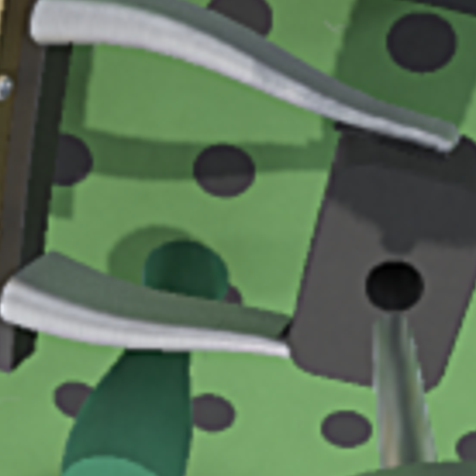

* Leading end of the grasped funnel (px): [391, 330]
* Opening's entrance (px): [394, 286]
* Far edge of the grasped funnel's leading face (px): [391, 348]
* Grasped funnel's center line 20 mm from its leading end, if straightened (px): [389, 389]
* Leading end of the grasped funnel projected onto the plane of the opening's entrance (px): [393, 275]
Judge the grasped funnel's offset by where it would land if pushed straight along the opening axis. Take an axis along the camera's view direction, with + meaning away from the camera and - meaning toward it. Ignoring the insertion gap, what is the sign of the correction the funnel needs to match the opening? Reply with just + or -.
+
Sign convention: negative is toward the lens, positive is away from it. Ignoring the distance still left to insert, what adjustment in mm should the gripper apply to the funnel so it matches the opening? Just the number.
2.3
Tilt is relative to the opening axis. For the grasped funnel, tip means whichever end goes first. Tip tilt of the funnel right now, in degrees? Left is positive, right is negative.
+3.9°
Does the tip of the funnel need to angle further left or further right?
Further right
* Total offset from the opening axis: 2.3 mm
